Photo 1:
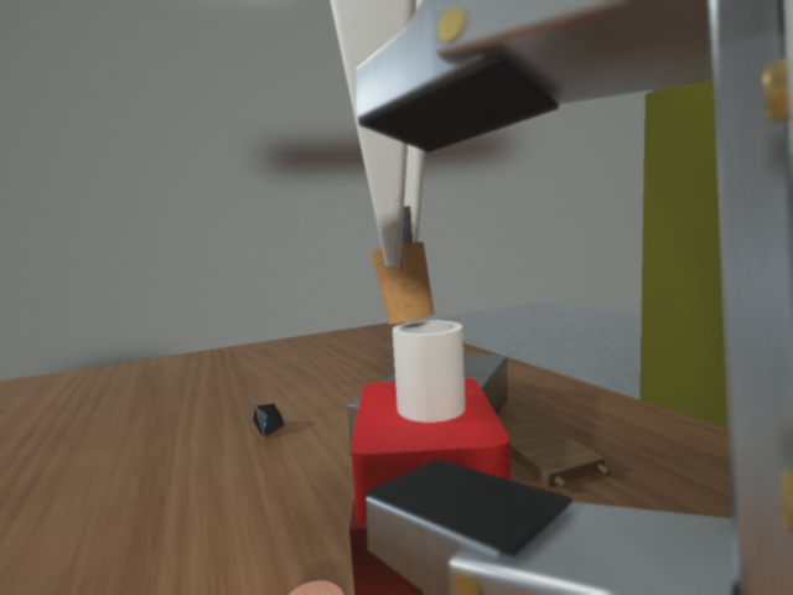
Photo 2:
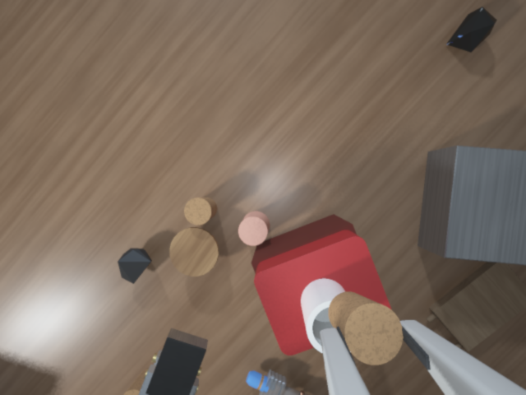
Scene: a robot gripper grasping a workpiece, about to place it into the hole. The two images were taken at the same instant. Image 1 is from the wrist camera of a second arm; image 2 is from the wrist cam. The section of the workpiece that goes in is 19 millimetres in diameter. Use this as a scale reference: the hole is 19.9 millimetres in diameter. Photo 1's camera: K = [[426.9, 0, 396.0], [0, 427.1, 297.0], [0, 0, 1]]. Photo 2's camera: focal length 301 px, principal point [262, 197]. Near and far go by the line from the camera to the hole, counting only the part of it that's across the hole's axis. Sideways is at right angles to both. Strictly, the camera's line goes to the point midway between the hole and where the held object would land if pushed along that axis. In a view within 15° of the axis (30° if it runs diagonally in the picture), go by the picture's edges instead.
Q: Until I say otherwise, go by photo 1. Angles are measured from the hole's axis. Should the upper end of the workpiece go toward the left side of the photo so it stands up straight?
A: No
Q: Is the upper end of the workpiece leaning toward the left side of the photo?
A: Yes
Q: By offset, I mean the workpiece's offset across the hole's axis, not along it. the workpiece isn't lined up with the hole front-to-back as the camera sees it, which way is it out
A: back, away from the camera
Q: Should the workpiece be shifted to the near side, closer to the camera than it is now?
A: Yes
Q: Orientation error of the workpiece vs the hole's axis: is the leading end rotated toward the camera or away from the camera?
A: toward
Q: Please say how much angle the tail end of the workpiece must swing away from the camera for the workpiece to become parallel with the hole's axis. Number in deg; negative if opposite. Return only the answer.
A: -7
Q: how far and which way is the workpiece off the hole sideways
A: 5.6 mm left
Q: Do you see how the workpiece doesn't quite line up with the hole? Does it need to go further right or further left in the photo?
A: It needs to go further right.
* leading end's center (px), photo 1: [411, 319]
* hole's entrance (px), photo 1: [427, 327]
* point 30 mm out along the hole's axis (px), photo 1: [422, 243]
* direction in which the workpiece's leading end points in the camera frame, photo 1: [0.19, 0.98, 0.00]
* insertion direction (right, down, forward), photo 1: [0.06, 0.99, 0.13]
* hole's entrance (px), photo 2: [335, 328]
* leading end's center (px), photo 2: [348, 312]
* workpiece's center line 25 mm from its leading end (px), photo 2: [371, 331]
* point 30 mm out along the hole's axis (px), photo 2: [352, 370]
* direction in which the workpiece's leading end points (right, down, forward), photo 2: [-0.03, 0.12, 0.99]
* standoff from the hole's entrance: 1.8 mm
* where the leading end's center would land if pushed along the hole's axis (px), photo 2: [347, 311]
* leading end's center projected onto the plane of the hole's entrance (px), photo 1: [411, 323]
